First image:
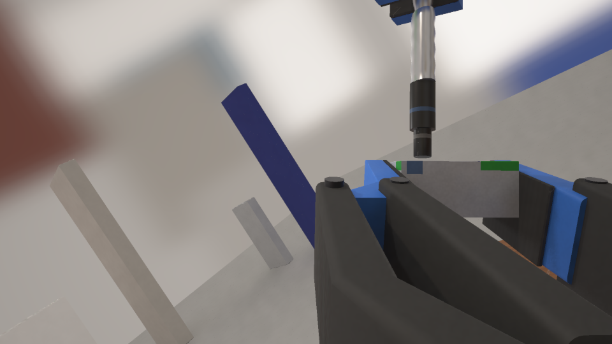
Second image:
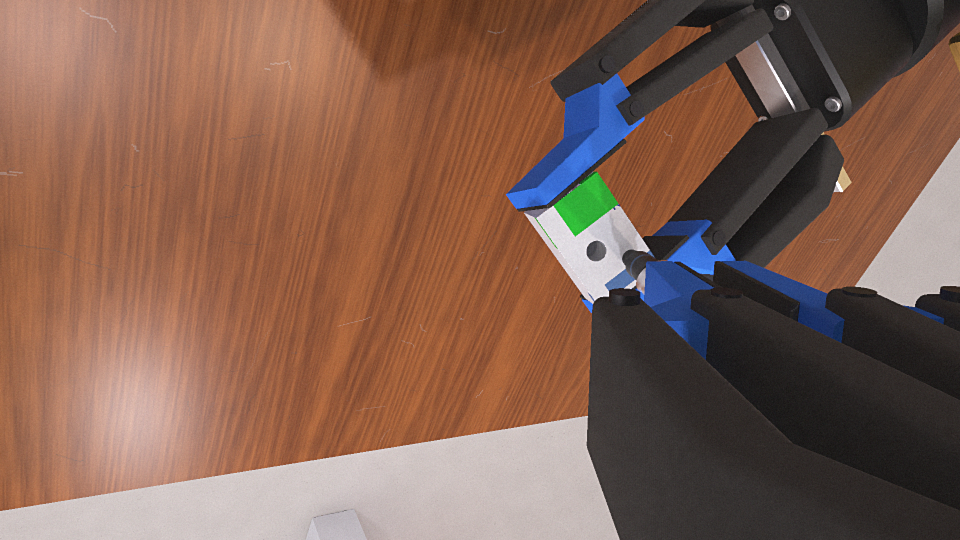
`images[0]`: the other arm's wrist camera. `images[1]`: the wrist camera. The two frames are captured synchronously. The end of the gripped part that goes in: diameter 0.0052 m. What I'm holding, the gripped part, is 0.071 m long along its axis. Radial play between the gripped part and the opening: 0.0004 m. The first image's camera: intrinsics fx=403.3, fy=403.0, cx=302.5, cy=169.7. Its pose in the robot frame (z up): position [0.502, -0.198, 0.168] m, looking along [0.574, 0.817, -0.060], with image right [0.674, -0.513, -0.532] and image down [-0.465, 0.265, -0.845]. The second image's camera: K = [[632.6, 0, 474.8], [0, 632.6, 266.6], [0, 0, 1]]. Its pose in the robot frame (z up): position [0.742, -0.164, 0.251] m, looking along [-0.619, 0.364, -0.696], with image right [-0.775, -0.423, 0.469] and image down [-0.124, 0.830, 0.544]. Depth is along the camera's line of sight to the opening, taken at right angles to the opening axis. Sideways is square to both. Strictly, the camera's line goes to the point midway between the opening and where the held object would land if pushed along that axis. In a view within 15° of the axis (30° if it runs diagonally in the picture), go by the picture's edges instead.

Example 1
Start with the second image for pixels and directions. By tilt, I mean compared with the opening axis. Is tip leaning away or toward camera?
away
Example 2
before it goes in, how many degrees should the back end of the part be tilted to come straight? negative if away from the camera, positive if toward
-5°
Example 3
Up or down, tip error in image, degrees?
Up 5°
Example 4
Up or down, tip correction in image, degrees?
Down 5°
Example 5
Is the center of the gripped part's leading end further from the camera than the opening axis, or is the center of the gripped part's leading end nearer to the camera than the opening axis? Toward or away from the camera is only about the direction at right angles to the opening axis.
further
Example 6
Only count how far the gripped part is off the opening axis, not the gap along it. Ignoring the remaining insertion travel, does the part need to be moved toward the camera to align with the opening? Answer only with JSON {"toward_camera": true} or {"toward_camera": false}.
{"toward_camera": true}
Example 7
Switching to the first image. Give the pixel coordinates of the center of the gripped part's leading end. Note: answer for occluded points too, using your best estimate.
[422, 157]
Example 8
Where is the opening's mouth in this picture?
[438, 162]
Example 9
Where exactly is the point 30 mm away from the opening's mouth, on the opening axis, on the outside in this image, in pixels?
[439, 66]
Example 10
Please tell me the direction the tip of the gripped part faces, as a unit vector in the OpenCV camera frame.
[-0.04, 0.99, -0.12]
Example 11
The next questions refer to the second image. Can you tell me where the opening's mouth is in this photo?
[596, 251]
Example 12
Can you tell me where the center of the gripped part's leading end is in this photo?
[630, 258]
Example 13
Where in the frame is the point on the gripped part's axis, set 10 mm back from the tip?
[640, 265]
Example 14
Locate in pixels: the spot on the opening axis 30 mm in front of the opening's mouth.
[638, 271]
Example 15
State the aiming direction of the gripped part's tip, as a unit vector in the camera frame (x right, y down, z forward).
[-0.03, -0.22, 0.98]
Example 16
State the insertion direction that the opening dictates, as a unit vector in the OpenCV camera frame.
[-0.14, -0.18, 0.97]
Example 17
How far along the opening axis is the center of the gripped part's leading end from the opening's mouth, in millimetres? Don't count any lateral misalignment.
1.3 mm
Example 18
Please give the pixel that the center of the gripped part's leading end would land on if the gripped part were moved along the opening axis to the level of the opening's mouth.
[629, 257]
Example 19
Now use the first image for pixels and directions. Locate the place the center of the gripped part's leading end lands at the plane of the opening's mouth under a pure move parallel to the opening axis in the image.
[422, 161]
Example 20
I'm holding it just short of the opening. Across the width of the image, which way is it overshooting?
To the left.
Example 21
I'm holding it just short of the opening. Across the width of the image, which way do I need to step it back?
To the right.
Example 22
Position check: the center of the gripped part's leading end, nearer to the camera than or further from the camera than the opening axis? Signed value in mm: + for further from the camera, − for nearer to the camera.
-8.8
